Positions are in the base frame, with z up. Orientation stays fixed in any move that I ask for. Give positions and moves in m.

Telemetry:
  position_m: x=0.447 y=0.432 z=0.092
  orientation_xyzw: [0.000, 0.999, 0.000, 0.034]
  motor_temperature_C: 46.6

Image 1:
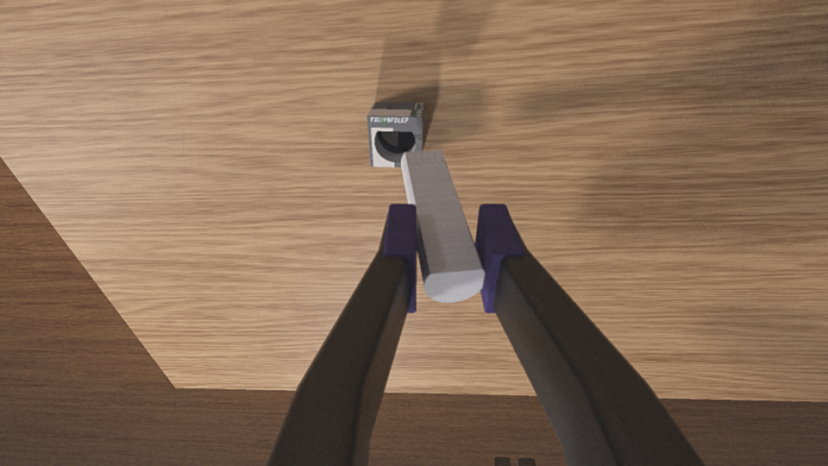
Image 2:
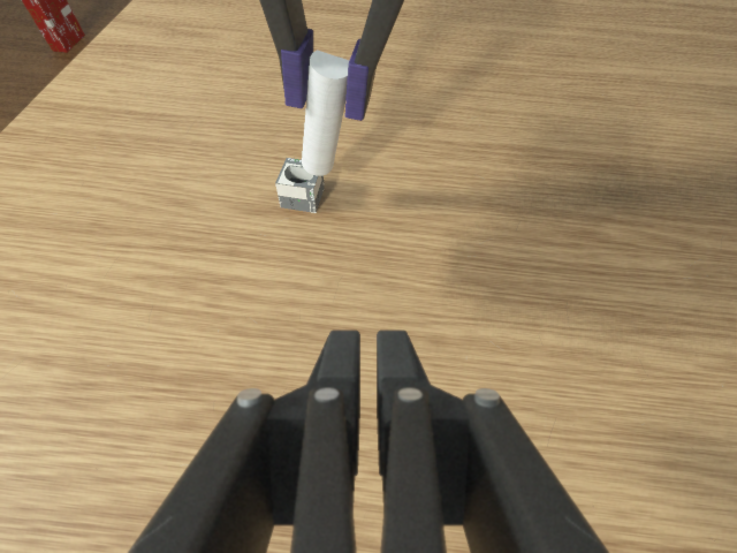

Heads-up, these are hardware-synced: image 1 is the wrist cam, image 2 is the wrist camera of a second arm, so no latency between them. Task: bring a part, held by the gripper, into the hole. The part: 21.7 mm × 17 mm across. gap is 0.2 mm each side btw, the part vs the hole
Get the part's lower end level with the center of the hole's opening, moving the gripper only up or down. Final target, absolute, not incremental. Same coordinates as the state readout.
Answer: x=0.447 y=0.432 z=0.077
